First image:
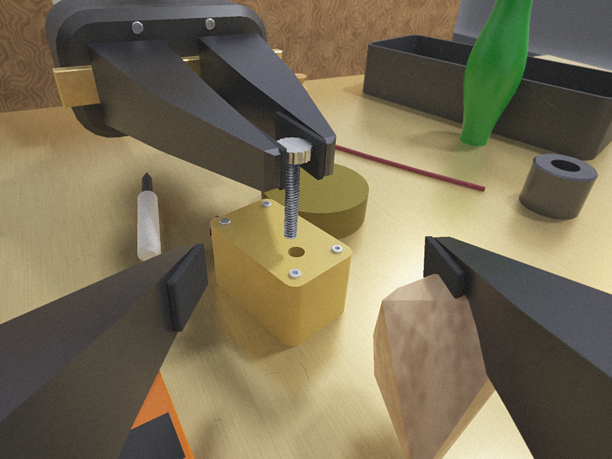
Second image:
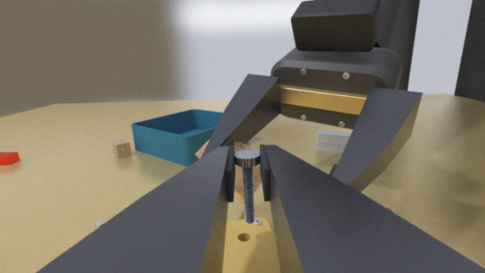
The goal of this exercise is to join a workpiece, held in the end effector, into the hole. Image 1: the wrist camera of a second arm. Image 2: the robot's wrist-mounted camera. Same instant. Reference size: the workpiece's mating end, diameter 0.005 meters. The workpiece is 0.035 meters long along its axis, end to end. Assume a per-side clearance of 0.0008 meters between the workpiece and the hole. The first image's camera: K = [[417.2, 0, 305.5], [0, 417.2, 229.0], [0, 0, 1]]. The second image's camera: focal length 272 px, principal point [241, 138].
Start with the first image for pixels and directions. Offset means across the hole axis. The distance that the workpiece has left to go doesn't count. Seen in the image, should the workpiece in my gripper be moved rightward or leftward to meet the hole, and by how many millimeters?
Rightward, 2.3 mm
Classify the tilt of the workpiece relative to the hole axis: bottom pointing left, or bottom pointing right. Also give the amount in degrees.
0°
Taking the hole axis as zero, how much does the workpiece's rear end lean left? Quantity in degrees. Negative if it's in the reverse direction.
0
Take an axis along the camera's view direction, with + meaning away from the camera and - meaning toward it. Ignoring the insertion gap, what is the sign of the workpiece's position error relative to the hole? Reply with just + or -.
-
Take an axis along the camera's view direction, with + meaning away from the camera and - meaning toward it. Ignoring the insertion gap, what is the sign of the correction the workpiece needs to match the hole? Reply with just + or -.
+
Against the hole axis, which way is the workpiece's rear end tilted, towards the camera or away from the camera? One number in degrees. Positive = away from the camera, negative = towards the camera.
0
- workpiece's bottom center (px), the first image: [290, 235]
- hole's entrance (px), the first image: [296, 251]
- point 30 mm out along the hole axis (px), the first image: [299, 181]
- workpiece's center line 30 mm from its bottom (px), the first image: [293, 160]
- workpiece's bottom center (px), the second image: [249, 221]
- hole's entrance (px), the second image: [244, 237]
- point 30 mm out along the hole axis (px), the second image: [241, 182]
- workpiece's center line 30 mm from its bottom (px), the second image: [247, 164]
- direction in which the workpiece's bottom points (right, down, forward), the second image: [0.04, 0.95, 0.30]
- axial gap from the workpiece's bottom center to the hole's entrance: 8.8 mm
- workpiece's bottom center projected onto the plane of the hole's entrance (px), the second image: [250, 236]
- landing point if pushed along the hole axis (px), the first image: [290, 254]
